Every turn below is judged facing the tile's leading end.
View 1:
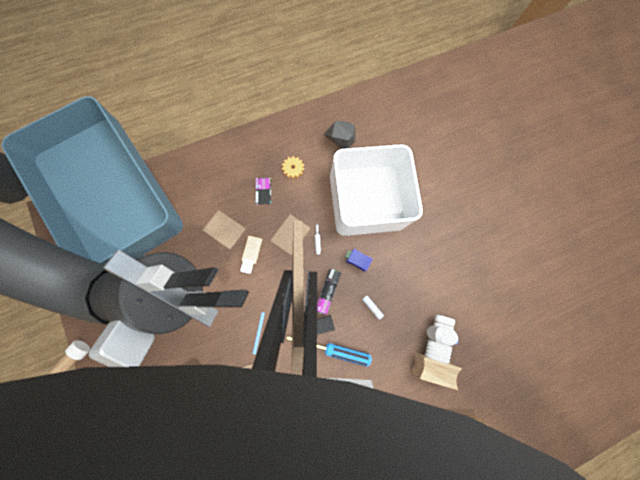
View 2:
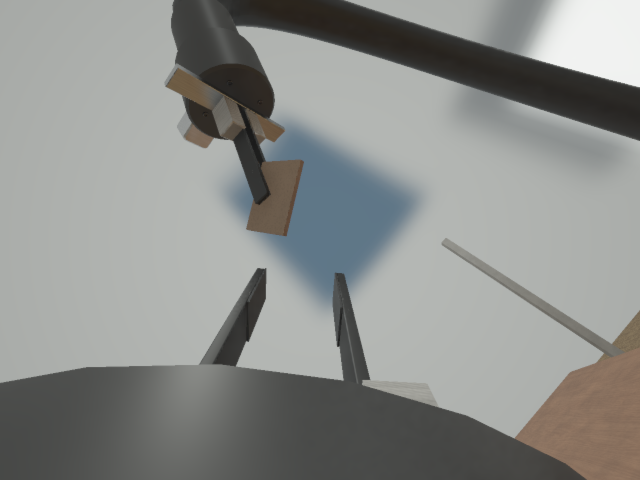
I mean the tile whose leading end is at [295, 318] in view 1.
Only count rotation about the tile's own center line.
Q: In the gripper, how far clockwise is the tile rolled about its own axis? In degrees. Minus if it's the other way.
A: 5
